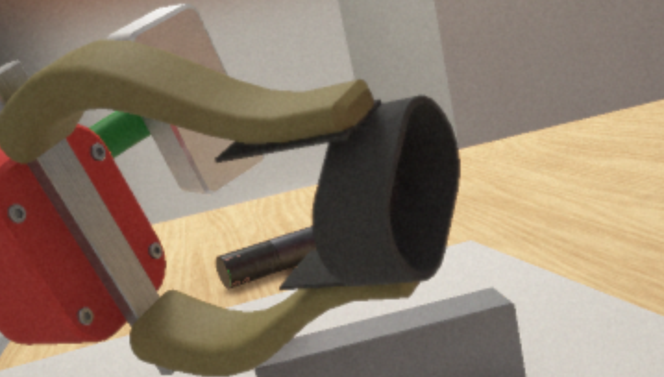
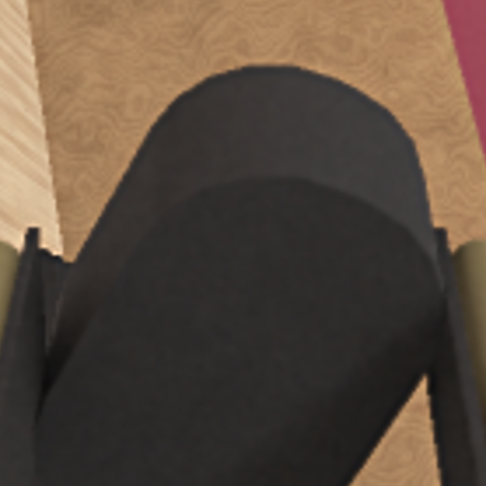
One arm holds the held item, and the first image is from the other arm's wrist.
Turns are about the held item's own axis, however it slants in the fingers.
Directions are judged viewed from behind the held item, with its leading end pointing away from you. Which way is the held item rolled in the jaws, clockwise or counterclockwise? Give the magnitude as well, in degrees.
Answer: clockwise, 28°
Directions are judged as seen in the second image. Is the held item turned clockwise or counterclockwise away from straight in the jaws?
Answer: clockwise
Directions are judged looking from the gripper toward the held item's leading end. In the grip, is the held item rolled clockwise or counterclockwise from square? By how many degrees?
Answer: clockwise, 28°
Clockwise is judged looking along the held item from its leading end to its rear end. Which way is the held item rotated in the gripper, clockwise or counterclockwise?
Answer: counterclockwise
